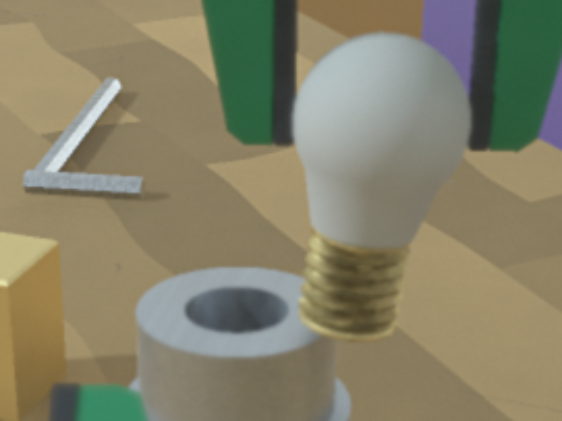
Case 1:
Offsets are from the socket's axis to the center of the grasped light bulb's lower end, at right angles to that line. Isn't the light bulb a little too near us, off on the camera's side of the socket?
Yes
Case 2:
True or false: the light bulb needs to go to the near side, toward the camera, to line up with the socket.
False
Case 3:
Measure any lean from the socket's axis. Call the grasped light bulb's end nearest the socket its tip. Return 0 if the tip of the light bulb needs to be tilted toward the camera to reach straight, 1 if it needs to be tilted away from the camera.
1
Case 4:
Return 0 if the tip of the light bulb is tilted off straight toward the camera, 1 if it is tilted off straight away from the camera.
0
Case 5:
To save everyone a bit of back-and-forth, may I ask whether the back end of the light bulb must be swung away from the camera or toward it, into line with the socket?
Toward
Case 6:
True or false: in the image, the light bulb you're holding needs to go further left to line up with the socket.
True
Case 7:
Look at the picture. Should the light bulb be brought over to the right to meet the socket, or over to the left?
left
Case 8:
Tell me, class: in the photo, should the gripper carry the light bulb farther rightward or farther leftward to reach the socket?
It should carry it farther leftward.
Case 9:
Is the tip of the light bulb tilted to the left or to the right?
The tip is tilted to the left.
